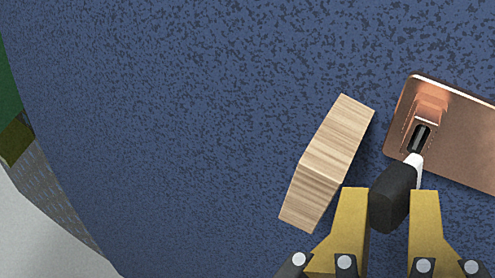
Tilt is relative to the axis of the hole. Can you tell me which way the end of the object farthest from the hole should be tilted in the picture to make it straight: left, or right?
Right

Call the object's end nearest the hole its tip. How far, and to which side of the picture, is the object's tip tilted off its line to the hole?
17° to the right

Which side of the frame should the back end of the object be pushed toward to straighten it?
Right

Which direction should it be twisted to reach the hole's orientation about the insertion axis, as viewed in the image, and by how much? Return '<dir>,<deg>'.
clockwise,16

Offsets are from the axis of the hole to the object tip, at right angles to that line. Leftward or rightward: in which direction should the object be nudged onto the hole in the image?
Leftward

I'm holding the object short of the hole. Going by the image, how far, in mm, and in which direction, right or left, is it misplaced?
2.2 mm, right

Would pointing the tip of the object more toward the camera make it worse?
No
